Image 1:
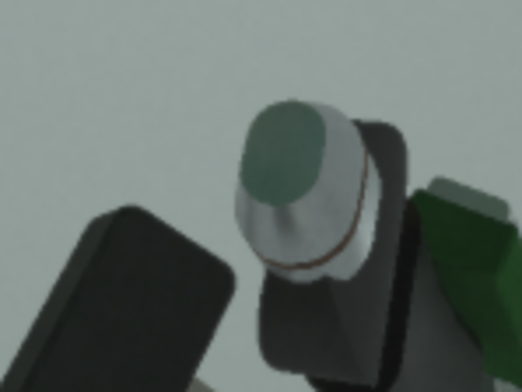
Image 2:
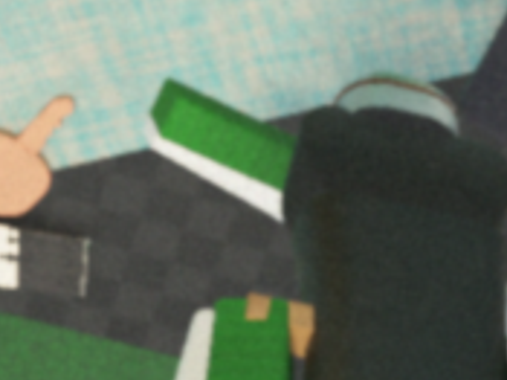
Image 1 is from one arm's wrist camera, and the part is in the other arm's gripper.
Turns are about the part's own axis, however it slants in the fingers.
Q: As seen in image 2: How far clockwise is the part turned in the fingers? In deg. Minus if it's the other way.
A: +15.0

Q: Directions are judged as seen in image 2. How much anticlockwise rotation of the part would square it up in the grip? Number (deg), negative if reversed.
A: +15.0

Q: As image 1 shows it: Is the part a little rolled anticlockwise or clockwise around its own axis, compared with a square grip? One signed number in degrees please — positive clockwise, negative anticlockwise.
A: -15.0
